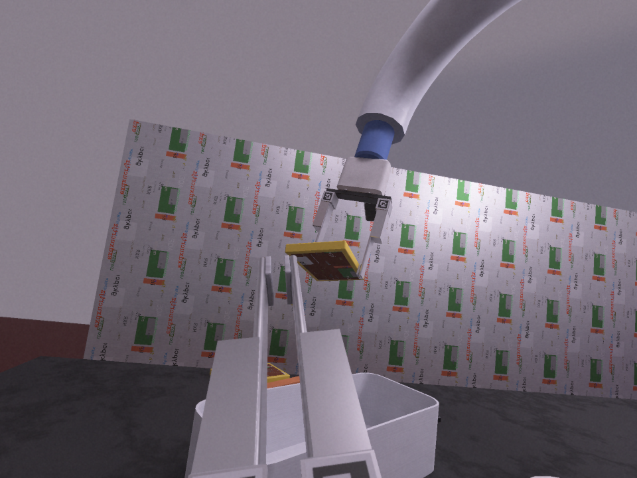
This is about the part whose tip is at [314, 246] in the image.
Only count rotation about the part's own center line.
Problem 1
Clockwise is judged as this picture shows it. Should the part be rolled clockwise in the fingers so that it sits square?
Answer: yes
